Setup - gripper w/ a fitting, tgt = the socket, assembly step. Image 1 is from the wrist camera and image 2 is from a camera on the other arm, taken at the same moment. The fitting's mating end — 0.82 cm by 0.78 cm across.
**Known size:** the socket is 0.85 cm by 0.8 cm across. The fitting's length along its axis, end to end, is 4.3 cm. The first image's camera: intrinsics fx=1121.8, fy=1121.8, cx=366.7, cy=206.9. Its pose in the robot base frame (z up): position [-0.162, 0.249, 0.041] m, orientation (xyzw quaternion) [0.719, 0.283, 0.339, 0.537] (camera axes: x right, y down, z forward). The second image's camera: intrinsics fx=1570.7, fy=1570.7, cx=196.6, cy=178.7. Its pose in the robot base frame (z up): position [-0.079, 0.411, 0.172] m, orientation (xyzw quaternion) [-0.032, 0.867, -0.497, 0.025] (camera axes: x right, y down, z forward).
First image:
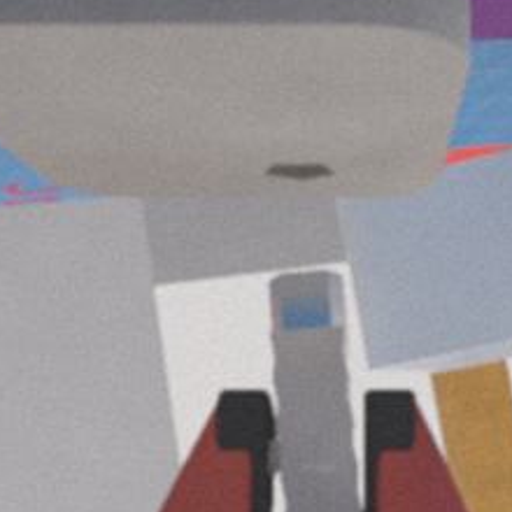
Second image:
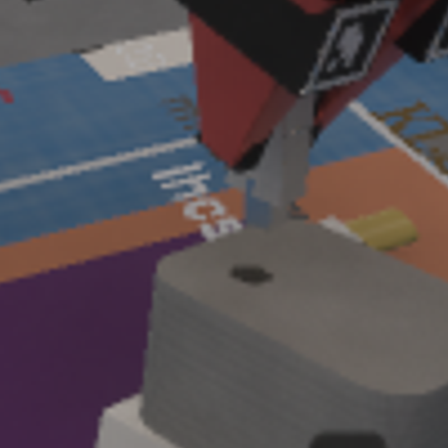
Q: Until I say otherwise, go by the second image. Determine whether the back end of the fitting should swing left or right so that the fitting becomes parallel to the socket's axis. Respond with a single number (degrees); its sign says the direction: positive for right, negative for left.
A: +3.4

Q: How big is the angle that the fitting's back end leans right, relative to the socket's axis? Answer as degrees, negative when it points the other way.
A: -3.4

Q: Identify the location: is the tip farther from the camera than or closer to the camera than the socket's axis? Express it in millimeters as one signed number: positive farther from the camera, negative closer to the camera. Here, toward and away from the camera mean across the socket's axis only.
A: -2

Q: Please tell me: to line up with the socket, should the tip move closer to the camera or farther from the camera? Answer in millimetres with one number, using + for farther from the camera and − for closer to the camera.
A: +2
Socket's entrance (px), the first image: [299, 171]
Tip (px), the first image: [304, 275]
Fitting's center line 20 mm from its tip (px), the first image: [320, 465]
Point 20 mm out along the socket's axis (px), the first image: [297, 352]
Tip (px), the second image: [263, 220]
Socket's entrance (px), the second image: [250, 274]
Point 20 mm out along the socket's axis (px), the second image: [264, 174]
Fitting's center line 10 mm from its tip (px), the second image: [267, 169]
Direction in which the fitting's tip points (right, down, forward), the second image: [-0.05, 0.89, 0.44]
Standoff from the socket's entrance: 12 mm
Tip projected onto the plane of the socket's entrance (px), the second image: [255, 279]
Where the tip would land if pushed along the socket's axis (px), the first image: [305, 167]
